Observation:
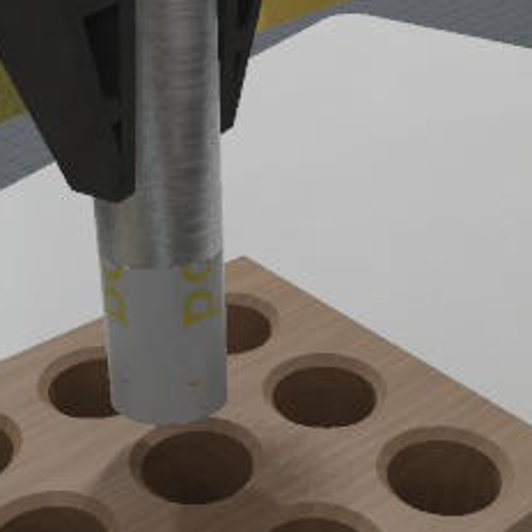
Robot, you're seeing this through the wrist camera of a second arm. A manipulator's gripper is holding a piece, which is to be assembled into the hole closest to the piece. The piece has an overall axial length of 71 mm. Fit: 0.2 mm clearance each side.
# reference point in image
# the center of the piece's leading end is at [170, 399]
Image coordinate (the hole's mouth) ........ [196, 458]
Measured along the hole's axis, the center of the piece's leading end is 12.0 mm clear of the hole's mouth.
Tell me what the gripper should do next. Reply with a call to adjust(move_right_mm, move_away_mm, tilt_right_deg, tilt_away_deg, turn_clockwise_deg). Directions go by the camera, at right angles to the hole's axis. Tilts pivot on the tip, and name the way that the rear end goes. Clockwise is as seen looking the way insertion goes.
adjust(4.0, -3.0, -2, -10, 0)
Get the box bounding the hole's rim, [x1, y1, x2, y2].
[139, 422, 253, 496]
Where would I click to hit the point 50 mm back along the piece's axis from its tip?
[152, 114]
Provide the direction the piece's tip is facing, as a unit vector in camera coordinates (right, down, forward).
[0.00, 0.86, 0.52]
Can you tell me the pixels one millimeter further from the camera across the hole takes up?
3.5
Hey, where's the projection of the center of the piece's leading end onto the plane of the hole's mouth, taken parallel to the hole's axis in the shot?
[174, 449]
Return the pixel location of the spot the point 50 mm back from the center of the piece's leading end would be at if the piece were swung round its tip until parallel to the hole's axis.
[145, 133]
